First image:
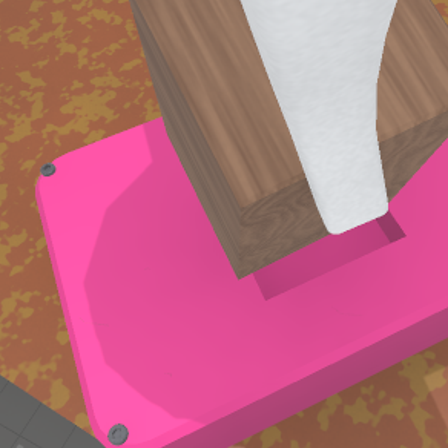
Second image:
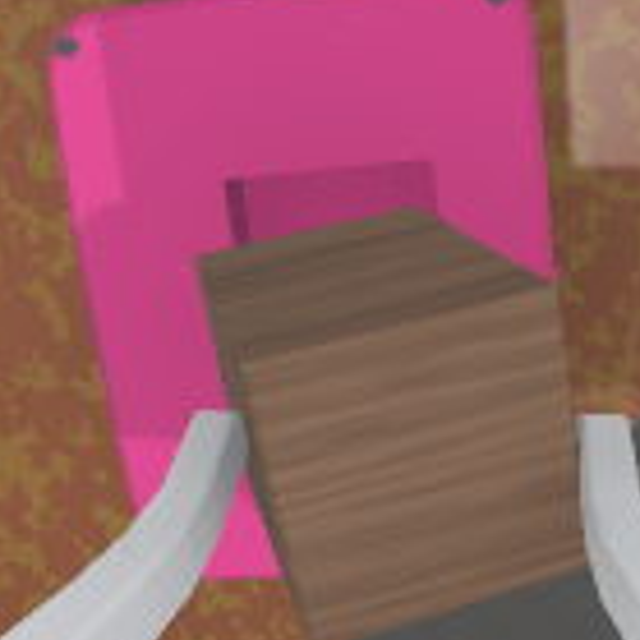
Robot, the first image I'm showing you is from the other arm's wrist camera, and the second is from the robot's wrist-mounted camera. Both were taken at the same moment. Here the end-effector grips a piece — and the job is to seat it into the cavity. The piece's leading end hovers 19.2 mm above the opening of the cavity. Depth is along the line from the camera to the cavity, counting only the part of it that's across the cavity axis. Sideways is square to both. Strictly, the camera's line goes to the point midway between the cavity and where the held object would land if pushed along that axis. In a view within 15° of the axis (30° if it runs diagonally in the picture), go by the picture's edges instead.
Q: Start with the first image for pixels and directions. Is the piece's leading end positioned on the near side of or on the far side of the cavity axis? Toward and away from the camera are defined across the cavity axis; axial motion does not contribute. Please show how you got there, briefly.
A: The first image: tip at (275, 171), cavity at (303, 208)
The second image: tip at (327, 337), cavity at (339, 271)
Let g be the gap along the axis, d the offset away from the first image's camera, and s the offset to the right in the first image
s ≈ -5.3 mm
In the first image it looks 9.1 mm out along the axis: 0.54 g + 0.84 d + 0.03 s = 9.1
In the second image it looks 2.7 mm across the axis (right is positive): -0.97 d - 0.25 s = 2.7
Solving: g = 19.4 mm, d = -1.4 mm
=> near side

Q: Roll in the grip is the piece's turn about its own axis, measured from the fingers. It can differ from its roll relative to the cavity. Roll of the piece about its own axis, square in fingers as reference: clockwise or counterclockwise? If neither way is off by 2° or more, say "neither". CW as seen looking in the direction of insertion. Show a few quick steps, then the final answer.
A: Across its tip, its midline runs from (204, 204) to (343, 140)
Square in the fingers, that would run from (200, 193) to (348, 150)
So it's rolled about 9° counterclockwise
=> counterclockwise

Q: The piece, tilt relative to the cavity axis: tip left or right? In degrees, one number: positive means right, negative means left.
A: -7

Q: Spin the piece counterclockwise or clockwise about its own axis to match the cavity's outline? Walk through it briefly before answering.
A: Across its tip, its midline runs from (204, 204) to (343, 140)
Matched to the cavity, that would run from (202, 200) to (345, 143)
So it's rolled about 3° counterclockwise
=> clockwise

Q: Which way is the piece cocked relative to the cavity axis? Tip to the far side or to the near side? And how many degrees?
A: 19° to the far side

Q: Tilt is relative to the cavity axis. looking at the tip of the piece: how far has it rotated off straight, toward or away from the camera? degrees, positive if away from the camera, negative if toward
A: +19°

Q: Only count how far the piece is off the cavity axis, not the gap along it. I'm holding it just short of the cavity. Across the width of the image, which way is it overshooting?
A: To the left.
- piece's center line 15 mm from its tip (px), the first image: (280, 147)
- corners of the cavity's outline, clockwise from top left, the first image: (210, 183), (336, 131), (406, 236), (265, 300)
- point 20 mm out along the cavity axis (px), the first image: (297, 160)
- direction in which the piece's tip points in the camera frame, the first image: [-0.09, 0.31, 0.95]
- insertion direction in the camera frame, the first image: [0.09, 0.58, 0.81]
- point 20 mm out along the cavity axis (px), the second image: (323, 307)
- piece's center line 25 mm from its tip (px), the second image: (362, 384)
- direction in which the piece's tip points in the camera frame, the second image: [-0.35, -0.21, 0.91]
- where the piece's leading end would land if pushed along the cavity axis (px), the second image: (342, 301)
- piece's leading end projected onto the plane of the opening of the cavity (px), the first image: (283, 216)
